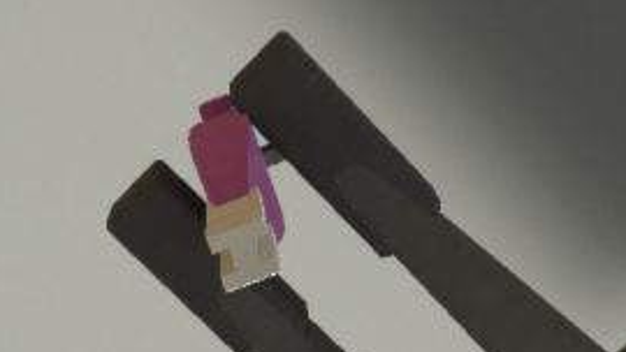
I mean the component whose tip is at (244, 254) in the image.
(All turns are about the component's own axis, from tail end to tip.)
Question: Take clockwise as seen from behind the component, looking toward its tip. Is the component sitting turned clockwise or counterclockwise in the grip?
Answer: Counterclockwise
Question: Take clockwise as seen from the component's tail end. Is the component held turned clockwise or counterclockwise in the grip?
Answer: Counterclockwise
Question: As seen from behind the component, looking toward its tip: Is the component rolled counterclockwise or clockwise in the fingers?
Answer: Counterclockwise
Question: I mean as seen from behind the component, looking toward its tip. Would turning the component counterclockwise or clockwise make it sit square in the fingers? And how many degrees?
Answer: Clockwise, 24°
